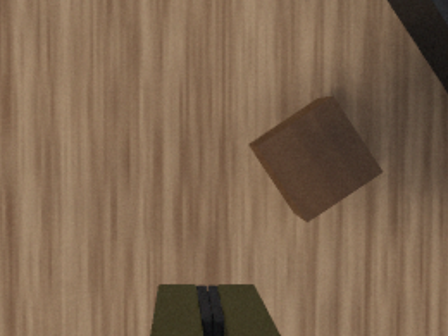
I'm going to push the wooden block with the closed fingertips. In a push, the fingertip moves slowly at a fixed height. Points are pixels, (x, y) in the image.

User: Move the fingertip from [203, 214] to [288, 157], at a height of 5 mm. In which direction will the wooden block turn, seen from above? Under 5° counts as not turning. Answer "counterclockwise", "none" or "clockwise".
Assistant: clockwise
